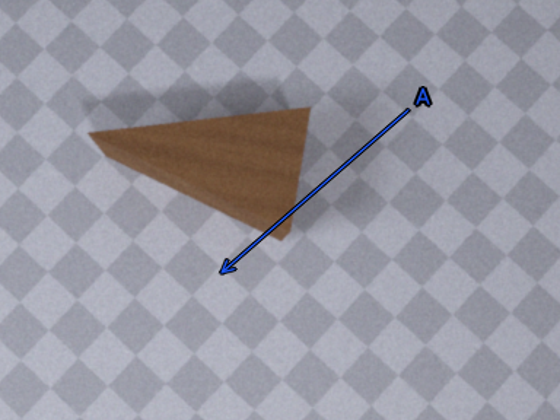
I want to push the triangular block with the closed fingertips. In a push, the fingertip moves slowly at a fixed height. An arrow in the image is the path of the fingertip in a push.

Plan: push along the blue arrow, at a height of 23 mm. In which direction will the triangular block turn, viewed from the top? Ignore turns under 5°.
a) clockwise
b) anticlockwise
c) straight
a
